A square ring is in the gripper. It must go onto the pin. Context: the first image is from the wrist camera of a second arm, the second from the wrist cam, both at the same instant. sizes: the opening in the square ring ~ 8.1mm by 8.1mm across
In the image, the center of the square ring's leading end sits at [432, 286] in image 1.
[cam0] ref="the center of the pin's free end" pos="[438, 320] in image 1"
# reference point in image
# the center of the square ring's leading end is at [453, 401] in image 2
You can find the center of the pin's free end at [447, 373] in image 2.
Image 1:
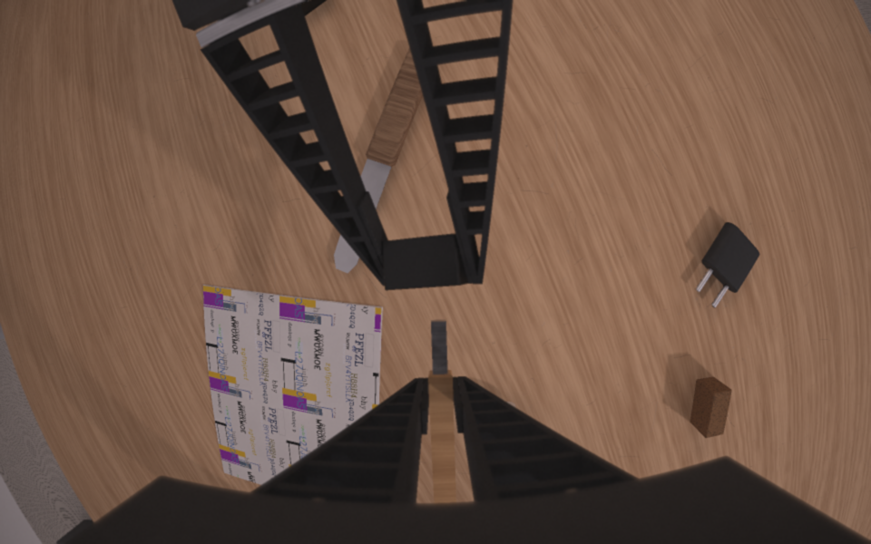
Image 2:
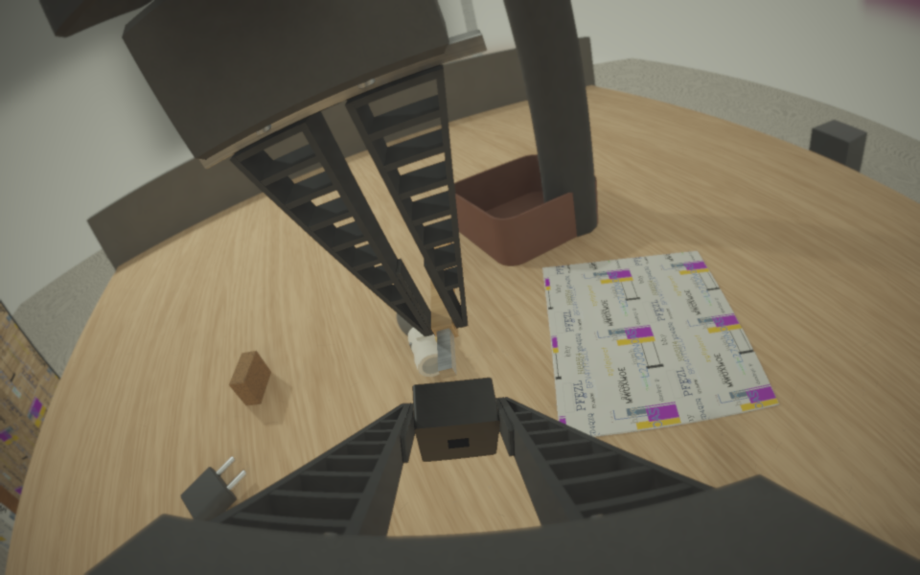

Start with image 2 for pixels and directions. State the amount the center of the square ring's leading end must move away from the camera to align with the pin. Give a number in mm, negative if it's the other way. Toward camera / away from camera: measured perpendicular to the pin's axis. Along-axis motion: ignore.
0.5
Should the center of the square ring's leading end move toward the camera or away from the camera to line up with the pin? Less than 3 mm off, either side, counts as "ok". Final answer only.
ok
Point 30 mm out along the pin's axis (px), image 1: [436, 246]
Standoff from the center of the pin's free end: 14.1 mm
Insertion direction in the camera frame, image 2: [-0.08, -0.70, 0.71]
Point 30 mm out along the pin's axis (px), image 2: [451, 437]
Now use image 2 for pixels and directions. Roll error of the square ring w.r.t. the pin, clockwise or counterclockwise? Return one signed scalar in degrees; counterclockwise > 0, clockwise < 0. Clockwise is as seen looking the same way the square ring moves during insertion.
-16.8
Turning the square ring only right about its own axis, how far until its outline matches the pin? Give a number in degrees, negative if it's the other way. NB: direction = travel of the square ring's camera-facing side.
-16.8
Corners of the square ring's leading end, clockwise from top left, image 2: [411, 384], [492, 376], [489, 415], [419, 422]
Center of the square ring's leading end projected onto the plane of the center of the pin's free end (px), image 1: [434, 320]
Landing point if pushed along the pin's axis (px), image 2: [451, 372]
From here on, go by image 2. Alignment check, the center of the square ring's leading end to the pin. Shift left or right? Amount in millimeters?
Left, 1.7 mm
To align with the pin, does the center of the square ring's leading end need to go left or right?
Left
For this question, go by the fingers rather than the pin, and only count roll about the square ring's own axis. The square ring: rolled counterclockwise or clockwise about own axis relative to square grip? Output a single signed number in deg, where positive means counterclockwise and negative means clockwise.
0.0
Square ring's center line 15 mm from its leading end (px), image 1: [430, 249]
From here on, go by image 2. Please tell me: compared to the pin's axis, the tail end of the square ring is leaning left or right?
Right
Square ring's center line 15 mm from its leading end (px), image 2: [457, 434]
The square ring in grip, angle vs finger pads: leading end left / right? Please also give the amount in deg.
Left, 2.6 degrees
